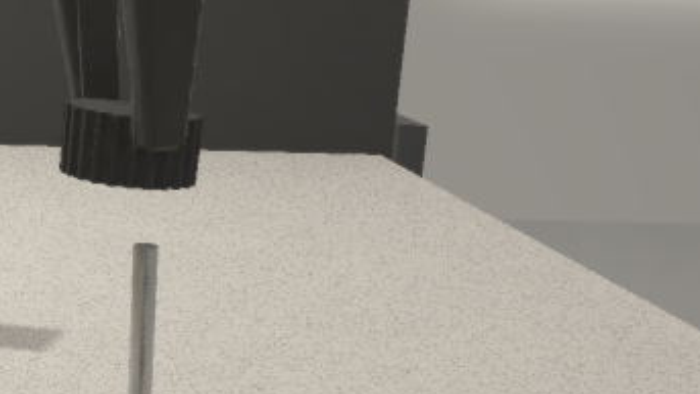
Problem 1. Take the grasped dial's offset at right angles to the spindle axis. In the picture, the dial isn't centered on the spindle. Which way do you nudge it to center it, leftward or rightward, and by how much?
Rightward, 5 mm
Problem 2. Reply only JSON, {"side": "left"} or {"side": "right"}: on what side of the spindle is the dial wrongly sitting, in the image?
{"side": "left"}
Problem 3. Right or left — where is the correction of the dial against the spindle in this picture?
Right
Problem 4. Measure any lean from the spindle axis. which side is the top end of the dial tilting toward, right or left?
right
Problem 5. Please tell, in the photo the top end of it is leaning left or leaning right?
right
